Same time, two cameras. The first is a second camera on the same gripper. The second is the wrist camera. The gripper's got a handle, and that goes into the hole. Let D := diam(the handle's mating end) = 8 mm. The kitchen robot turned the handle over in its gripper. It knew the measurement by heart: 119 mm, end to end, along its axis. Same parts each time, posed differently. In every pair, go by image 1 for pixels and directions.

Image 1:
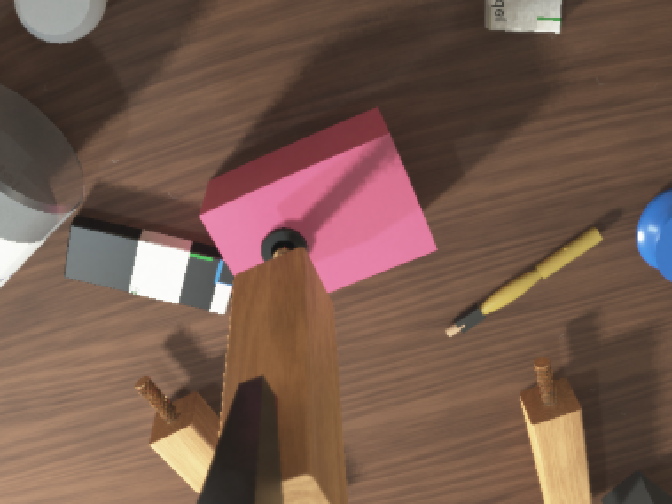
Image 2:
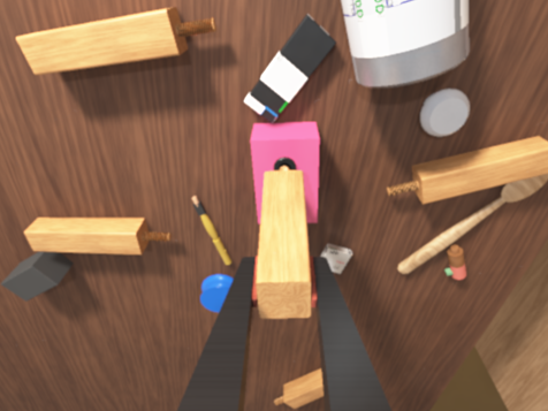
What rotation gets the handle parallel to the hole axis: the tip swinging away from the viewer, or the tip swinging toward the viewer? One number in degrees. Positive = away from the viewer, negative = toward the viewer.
0
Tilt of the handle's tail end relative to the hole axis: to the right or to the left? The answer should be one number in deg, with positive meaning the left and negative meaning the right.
0
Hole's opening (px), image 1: (284, 251)
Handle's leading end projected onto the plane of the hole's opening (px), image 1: (284, 252)
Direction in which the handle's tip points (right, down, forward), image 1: [0.00, -0.58, 0.82]

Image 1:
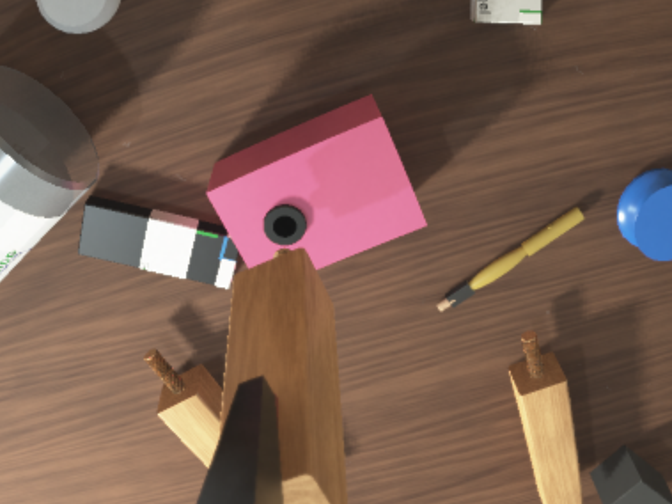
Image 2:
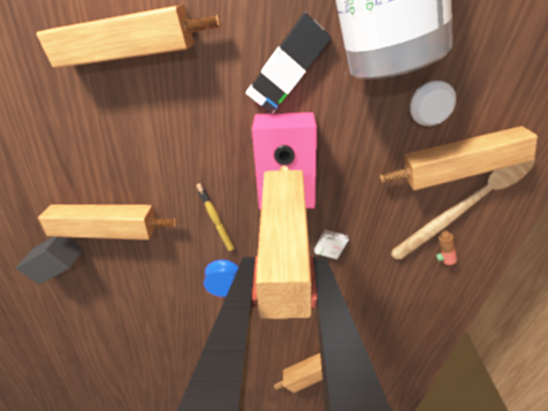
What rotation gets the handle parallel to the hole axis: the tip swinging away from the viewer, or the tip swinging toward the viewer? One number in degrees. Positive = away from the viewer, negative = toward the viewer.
0
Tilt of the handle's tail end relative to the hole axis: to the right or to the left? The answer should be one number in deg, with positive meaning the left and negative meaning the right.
0
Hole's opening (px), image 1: (284, 226)
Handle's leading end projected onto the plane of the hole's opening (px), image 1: (284, 226)
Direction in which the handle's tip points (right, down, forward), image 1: [0.00, -0.58, 0.82]

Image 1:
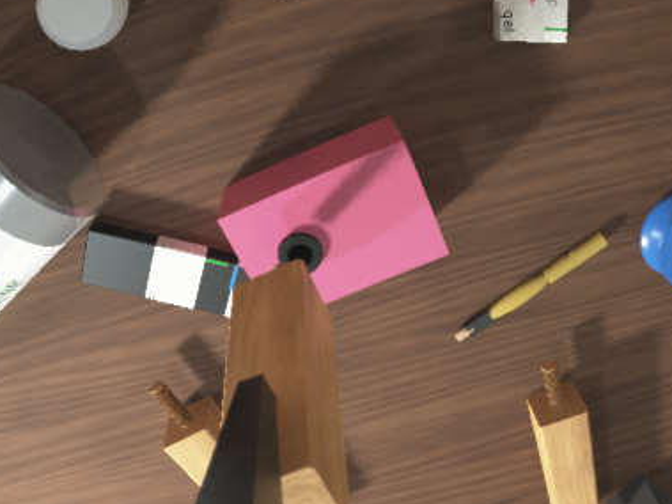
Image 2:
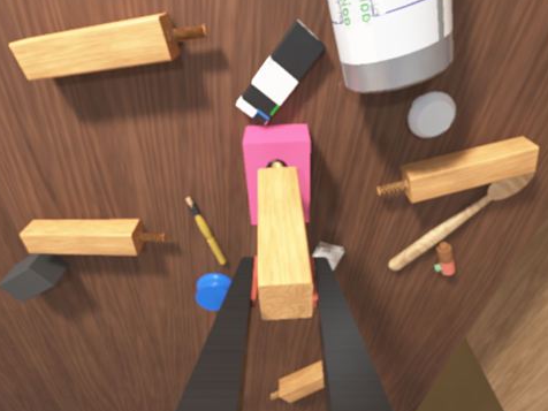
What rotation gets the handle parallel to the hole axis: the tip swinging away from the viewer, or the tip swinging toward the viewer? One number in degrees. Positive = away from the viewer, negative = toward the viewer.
-2
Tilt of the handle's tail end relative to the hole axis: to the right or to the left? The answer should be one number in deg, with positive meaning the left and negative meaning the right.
0
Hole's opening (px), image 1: (300, 255)
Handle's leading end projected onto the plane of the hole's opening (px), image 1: (281, 262)
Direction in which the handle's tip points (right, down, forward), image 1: [-0.01, -0.53, 0.85]

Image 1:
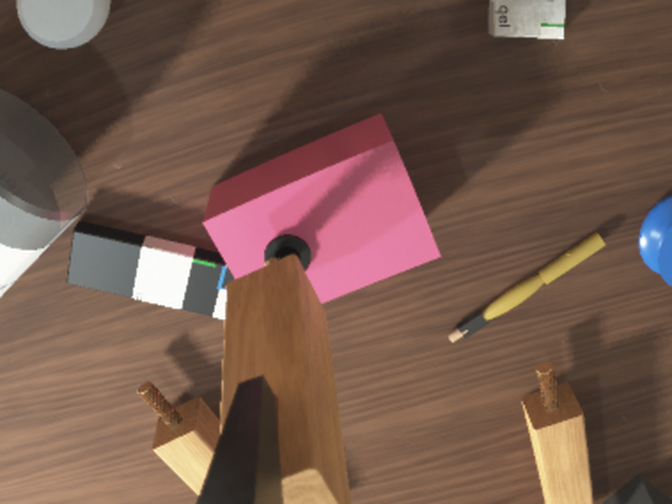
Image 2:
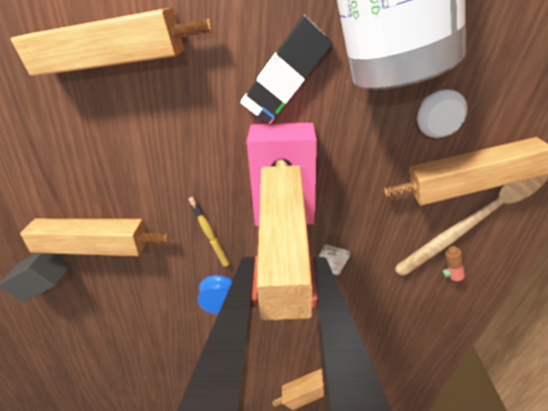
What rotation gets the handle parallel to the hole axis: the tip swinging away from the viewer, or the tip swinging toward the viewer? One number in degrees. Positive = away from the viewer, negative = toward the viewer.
-2
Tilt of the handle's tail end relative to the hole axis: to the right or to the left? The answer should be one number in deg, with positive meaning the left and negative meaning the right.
-2
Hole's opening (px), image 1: (287, 258)
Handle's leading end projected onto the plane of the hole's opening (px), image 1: (275, 264)
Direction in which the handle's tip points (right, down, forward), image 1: [-0.04, -0.54, 0.84]

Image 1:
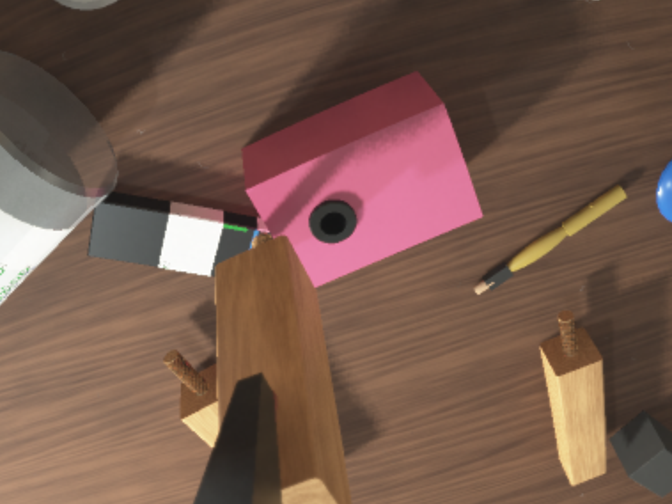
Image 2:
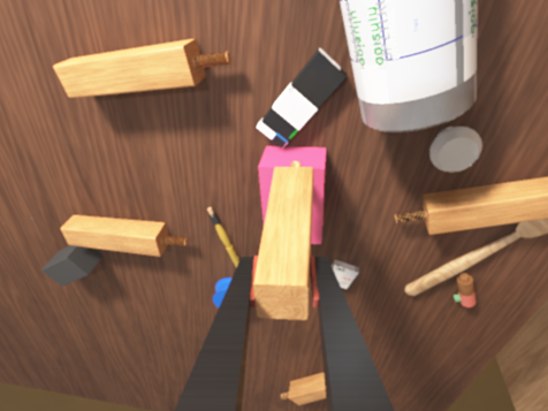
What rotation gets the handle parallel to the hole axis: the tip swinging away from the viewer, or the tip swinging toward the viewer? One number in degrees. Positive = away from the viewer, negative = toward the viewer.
-3
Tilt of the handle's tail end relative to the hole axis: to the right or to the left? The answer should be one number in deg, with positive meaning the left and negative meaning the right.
1
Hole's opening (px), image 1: (333, 223)
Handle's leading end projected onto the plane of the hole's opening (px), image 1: (263, 242)
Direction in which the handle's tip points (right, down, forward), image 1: [-0.07, -0.62, 0.78]
